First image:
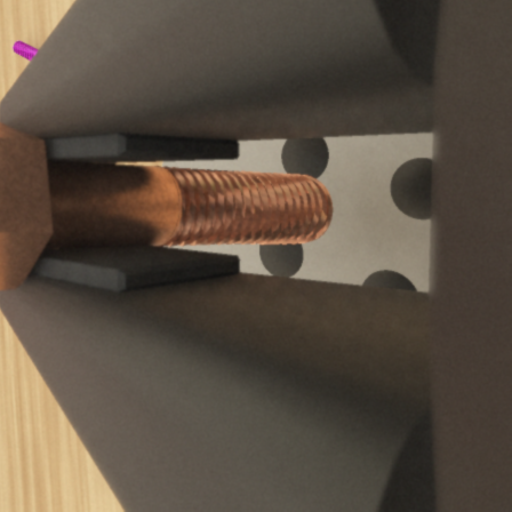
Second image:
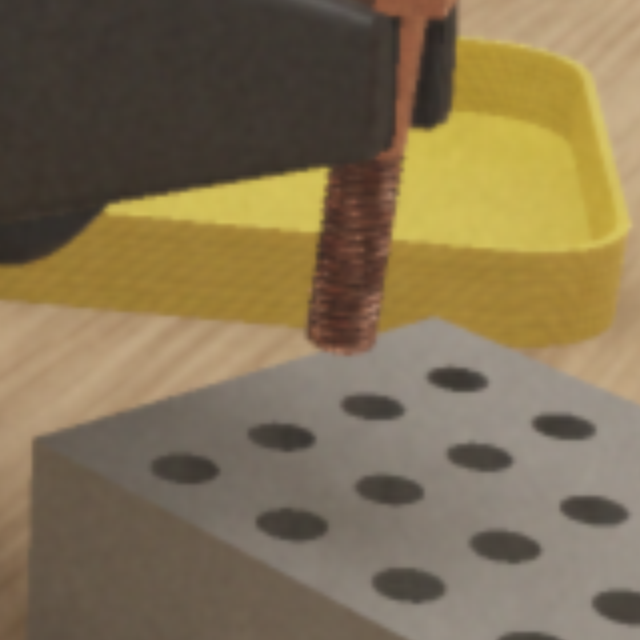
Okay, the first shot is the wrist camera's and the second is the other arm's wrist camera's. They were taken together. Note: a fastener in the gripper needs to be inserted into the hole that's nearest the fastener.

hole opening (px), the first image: (421, 188)
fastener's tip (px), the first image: (304, 208)
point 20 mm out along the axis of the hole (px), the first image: (355, 189)
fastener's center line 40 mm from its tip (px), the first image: (69, 204)
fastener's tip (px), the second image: (339, 339)
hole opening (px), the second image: (292, 524)
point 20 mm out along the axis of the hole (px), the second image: (304, 392)
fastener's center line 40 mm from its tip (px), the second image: (382, 50)
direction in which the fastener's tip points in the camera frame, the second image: [-0.13, 0.81, 0.57]
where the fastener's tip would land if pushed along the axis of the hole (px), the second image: (321, 524)
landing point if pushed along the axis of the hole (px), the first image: (401, 204)
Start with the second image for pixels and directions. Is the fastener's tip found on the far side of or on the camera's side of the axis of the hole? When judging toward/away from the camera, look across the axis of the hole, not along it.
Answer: far side
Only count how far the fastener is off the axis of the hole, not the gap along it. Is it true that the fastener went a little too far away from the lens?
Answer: Yes
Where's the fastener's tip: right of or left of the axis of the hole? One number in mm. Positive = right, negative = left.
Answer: +4.1
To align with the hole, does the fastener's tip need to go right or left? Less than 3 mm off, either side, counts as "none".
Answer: left
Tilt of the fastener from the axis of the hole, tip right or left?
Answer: left
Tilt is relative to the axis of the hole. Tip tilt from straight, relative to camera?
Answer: 4° away from the camera.
